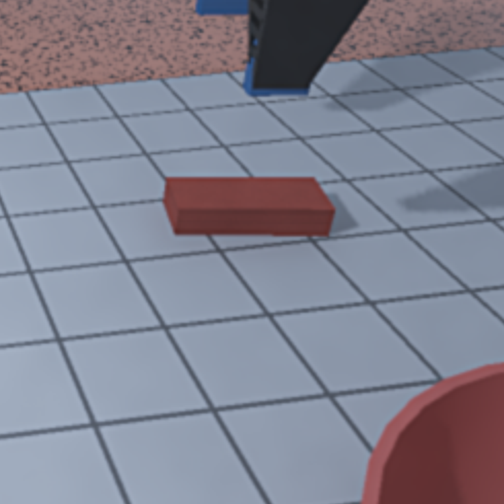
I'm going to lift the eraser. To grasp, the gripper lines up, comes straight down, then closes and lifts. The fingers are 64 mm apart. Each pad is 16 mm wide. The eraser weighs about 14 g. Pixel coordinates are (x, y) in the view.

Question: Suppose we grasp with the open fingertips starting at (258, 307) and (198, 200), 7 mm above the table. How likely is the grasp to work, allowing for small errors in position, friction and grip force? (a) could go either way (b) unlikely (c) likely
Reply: b
